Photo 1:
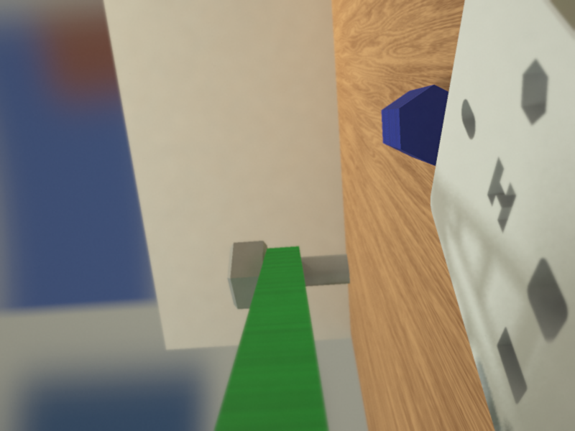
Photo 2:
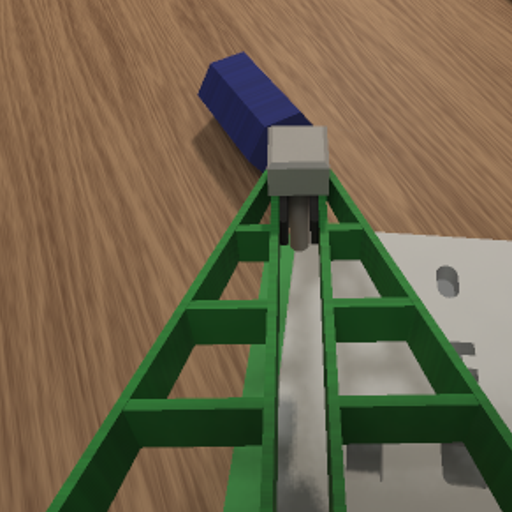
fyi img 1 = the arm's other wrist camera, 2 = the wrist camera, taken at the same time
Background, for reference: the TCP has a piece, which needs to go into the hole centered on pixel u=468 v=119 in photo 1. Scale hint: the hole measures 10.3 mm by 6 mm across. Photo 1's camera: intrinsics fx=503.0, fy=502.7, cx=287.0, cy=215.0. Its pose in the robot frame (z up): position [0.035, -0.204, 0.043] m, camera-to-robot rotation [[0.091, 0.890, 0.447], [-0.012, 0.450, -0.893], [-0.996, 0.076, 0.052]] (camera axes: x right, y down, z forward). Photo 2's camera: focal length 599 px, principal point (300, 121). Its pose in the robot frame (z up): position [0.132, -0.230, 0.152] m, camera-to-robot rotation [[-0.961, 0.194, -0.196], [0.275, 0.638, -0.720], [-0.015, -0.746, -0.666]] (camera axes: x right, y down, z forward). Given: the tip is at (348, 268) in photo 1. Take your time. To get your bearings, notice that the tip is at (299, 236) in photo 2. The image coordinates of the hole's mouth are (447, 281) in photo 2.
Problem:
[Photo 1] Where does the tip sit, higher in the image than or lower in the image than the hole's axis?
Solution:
lower
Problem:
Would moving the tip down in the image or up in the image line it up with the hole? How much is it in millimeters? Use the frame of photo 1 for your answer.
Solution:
up, 33.3 mm
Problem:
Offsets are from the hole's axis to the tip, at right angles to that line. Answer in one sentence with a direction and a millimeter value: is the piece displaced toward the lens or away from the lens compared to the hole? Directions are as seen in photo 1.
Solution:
It is displaced 24.0 mm away from the lens.
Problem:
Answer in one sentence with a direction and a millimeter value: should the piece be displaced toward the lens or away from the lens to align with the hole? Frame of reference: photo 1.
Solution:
It should be displaced 24.0 mm toward the lens.
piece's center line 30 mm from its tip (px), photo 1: (236, 275)
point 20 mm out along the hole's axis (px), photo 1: (374, 127)
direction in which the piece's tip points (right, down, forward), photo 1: [1.00, -0.07, -0.05]
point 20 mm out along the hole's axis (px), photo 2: (459, 236)
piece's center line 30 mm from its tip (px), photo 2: (298, 147)
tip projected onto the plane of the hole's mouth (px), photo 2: (300, 296)
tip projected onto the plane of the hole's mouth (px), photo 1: (449, 261)
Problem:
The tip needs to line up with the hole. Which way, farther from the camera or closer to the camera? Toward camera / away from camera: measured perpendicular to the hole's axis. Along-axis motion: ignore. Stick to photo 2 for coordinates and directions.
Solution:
farther
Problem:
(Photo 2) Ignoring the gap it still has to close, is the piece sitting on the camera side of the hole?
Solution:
Yes
